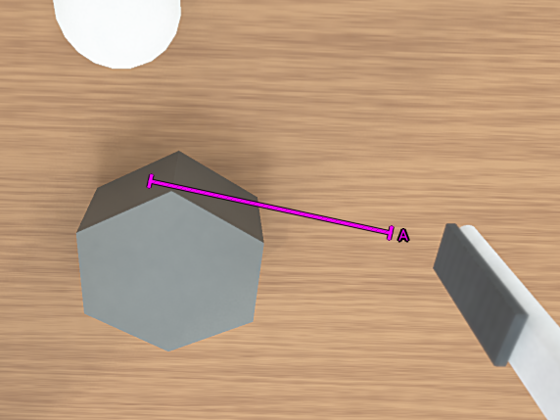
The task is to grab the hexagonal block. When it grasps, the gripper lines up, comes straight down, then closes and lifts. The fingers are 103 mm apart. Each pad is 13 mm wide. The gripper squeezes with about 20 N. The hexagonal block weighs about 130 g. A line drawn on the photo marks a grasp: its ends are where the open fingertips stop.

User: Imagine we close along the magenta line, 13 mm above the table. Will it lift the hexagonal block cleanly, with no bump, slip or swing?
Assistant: No
